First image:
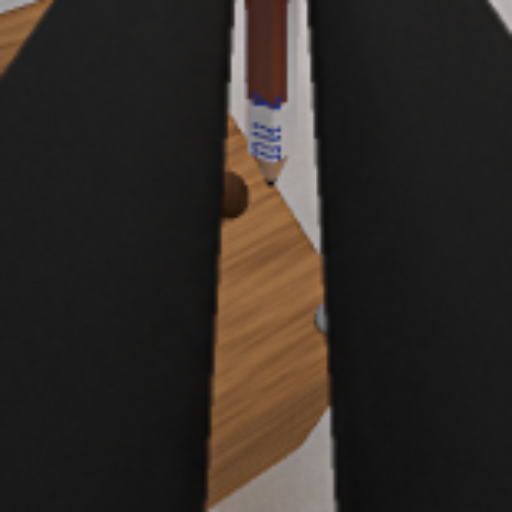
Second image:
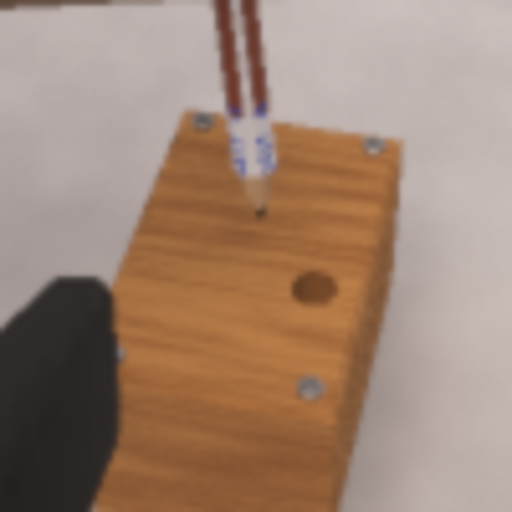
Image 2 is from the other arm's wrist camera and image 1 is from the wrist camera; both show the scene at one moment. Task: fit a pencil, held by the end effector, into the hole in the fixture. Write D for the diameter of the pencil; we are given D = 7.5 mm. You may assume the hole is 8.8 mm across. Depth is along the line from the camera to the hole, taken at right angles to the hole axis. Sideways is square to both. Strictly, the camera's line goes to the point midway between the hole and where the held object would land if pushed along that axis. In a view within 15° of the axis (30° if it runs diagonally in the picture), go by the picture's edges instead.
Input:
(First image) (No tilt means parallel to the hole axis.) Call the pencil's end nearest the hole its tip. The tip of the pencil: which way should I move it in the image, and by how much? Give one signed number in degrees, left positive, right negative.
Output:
16°

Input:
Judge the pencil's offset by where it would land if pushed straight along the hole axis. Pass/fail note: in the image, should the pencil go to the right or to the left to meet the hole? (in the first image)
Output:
To the left

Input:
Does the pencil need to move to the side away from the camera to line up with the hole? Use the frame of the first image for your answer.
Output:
Yes
